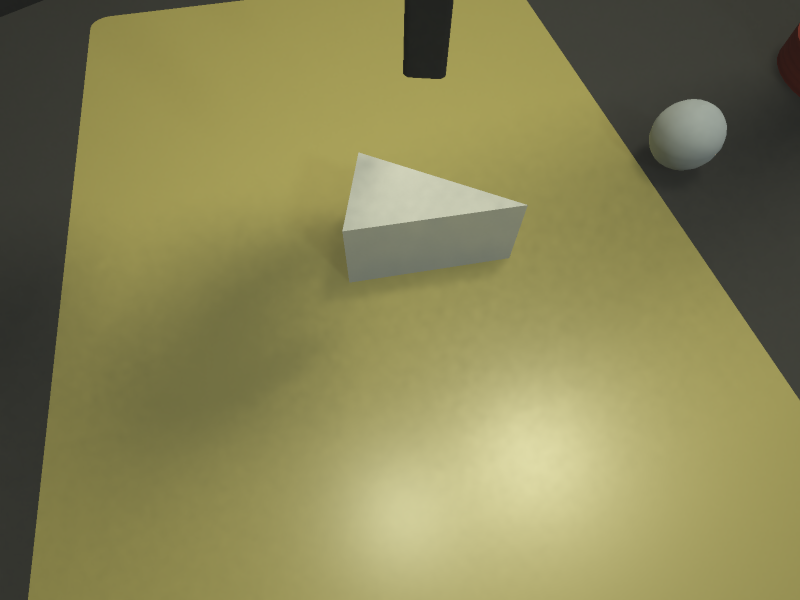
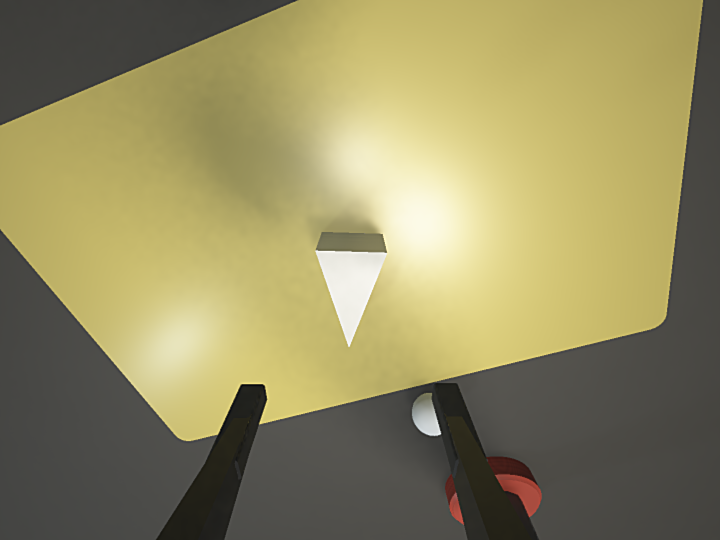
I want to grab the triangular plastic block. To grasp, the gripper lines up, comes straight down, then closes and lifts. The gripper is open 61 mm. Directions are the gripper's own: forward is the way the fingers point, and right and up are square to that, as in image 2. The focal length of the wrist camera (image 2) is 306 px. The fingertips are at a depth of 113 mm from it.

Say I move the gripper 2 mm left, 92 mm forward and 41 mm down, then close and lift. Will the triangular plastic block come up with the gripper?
Yes

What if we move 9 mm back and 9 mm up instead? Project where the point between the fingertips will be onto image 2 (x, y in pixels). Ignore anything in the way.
(348, 391)

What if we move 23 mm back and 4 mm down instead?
(347, 459)

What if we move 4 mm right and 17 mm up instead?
(361, 354)

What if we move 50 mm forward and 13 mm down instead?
(351, 337)
